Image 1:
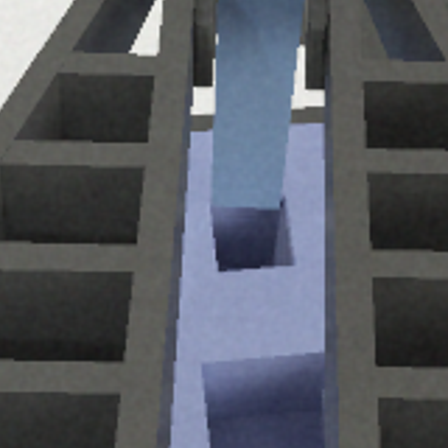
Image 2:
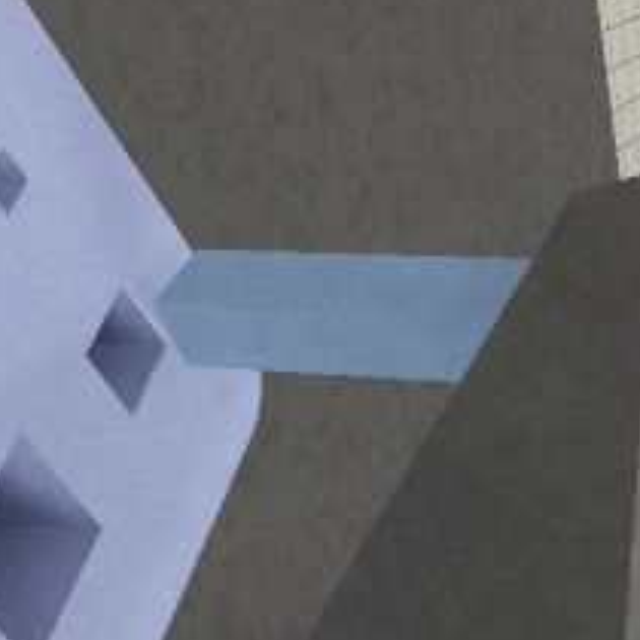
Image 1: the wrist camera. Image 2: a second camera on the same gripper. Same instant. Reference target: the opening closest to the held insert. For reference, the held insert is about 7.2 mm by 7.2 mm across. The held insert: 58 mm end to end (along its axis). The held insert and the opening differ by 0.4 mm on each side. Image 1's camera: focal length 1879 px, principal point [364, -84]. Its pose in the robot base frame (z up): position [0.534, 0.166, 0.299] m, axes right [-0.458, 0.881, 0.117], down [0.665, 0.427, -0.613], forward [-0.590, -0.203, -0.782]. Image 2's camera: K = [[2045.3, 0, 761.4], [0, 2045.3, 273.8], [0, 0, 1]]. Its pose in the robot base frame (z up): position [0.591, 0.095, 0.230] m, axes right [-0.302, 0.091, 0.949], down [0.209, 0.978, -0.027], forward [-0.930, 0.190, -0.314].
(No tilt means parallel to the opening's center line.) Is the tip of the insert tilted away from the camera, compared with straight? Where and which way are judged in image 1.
Yes
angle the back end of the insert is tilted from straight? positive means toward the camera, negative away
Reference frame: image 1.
+7°
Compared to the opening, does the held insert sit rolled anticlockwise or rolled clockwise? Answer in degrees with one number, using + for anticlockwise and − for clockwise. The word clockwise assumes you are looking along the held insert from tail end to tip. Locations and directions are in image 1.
-9
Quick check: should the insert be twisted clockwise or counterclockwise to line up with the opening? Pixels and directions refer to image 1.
counterclockwise
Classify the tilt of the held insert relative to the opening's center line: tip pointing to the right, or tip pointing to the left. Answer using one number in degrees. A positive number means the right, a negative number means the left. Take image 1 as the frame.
1
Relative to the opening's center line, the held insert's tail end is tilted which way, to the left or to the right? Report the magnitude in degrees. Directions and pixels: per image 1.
left, 1 degree
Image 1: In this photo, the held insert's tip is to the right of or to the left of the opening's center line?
left
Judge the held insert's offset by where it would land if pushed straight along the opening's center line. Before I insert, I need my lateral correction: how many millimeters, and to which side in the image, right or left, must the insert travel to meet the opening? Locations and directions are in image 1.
1 mm, right
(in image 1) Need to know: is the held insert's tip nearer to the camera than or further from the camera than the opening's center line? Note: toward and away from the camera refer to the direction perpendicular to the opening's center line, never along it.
further
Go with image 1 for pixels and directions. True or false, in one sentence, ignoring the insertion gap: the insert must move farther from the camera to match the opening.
False, it must not move farther from the camera.
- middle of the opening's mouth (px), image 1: [251, 233]
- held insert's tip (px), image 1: [246, 176]
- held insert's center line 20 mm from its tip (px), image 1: [252, 94]
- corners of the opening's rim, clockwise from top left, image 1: [209, 203], [283, 197], [293, 264], [217, 270]
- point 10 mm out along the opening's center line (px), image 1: [258, 185]
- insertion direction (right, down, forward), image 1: [-0.12, 0.61, 0.78]
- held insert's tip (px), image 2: [188, 307]
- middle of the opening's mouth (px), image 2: [128, 348]
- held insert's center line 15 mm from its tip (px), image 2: [330, 313]
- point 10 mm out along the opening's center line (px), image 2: [229, 347]
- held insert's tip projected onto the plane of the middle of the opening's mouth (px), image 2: [146, 308]
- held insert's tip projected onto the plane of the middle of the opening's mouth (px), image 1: [243, 196]
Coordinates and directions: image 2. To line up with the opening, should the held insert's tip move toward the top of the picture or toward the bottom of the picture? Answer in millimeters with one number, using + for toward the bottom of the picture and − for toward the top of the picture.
3
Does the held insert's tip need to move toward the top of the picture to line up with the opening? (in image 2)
no
